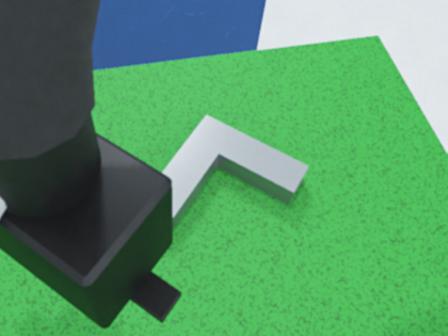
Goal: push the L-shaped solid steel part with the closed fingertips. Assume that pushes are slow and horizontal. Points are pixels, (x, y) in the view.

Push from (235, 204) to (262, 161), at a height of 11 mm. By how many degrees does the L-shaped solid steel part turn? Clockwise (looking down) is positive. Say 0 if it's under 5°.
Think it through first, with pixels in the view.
In the view, it goes mostly up.
The center of mass is at (218, 169).
The push's line passes right of the center of mass.
Pushing up, right of the center of mass, turns it counterclockwise.
Answer: -21
